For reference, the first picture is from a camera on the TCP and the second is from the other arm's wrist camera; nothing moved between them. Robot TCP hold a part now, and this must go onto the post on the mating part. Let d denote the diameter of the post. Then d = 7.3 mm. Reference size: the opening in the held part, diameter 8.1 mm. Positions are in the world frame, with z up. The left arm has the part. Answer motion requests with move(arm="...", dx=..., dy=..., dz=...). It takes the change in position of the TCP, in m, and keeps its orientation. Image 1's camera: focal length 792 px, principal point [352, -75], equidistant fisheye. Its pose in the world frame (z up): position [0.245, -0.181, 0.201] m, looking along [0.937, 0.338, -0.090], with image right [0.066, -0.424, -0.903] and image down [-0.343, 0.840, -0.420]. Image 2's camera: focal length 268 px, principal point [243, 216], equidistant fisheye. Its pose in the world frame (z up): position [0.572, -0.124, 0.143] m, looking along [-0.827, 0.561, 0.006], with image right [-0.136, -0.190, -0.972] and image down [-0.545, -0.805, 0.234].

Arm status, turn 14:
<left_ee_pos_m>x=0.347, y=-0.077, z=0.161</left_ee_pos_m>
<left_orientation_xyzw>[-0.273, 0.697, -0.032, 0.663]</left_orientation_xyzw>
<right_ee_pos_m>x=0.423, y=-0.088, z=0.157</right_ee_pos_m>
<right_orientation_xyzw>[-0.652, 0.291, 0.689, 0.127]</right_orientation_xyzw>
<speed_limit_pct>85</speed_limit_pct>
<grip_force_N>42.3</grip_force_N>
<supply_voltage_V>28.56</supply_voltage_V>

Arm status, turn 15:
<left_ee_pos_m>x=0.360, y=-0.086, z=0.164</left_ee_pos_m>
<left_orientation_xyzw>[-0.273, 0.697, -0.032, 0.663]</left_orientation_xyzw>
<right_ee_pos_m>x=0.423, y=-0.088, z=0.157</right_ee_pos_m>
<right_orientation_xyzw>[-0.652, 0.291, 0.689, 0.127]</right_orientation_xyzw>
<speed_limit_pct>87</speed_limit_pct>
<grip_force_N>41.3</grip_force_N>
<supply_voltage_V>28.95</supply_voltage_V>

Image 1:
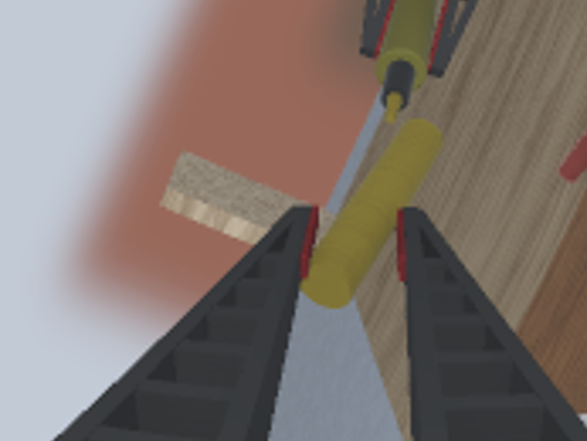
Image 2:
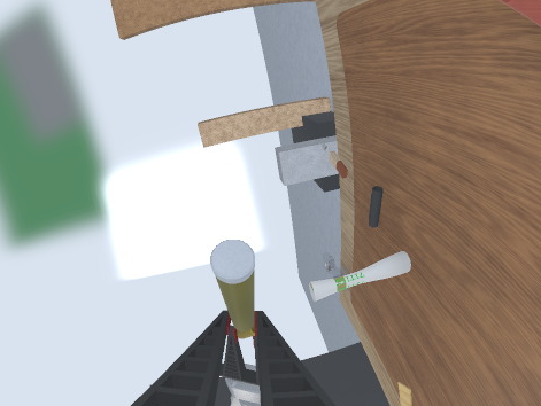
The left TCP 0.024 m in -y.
move(arm="left", dx=0.000, dy=-0.024, dz=0.000)
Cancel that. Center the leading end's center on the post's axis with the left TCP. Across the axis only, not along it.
move(arm="left", dx=0.001, dy=0.001, dz=0.008)
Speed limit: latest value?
87%
